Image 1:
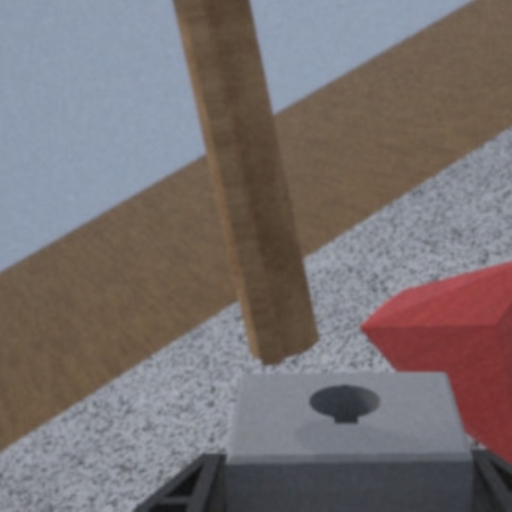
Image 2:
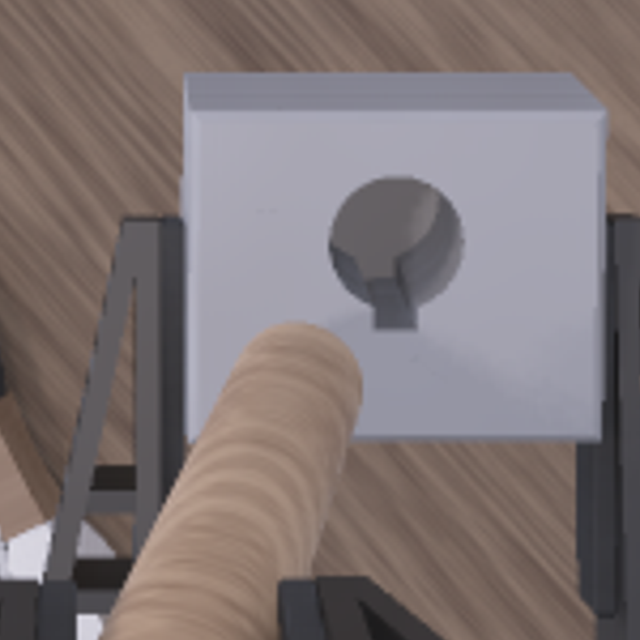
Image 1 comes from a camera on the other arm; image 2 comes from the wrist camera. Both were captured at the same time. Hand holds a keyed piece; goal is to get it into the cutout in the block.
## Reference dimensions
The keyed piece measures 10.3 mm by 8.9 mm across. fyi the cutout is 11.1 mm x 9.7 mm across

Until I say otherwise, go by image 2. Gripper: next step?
Swing the keyed piece's tail end 10° right and 4° away from the camera, pivoting on its tip. Twist it 15° counterclockwise, as seen from its tail end. Shift the keyed piece 9.8 mm right and 4.0 mm towards the camera. Then slide it straight in.
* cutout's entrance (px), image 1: (344, 401)
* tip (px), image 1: (284, 344)
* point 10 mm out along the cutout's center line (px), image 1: (345, 331)
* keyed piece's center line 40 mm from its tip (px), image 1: (217, 31)
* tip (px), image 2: (297, 387)
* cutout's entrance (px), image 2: (396, 243)
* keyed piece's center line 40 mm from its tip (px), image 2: (210, 602)
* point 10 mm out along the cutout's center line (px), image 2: (412, 278)
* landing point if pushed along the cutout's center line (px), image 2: (286, 340)
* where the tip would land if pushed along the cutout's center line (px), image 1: (285, 427)
